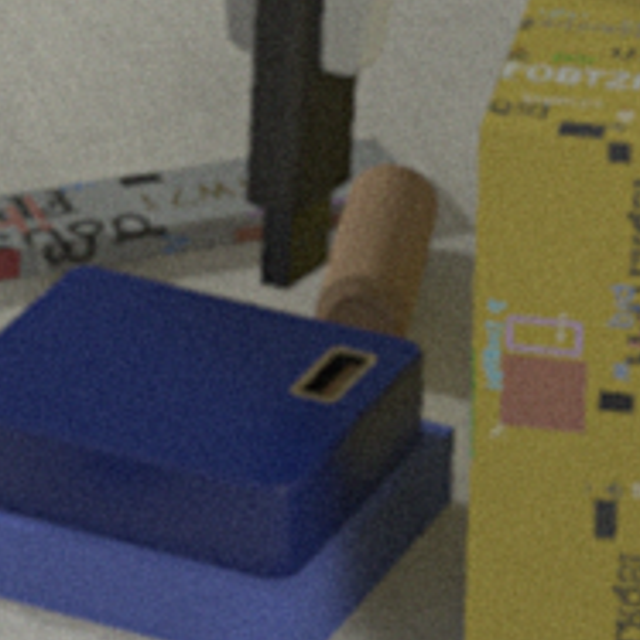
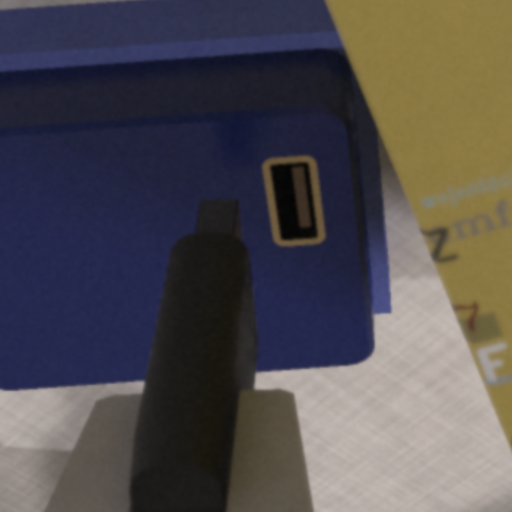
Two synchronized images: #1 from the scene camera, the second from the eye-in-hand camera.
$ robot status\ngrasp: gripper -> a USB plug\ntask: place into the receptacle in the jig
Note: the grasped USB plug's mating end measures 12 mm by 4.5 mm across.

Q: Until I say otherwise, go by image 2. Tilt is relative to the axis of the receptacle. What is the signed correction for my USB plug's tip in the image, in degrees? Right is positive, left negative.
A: -2°

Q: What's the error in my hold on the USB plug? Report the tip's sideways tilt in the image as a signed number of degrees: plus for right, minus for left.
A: 2°

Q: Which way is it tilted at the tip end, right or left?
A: right

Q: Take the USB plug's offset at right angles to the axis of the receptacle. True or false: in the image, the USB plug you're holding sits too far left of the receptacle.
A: True

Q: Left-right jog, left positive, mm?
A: -8 mm

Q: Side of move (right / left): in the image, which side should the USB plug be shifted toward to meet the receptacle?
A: Right

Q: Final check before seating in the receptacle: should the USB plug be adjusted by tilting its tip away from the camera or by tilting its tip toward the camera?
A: It should be adjusted by tilting its tip 6° toward the camera.

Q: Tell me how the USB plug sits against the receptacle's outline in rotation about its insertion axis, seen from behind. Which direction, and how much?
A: Clockwise, 2 degrees

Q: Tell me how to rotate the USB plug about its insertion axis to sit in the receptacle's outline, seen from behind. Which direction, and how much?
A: Counterclockwise, 2 degrees

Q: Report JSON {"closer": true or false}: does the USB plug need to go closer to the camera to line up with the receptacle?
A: {"closer": false}
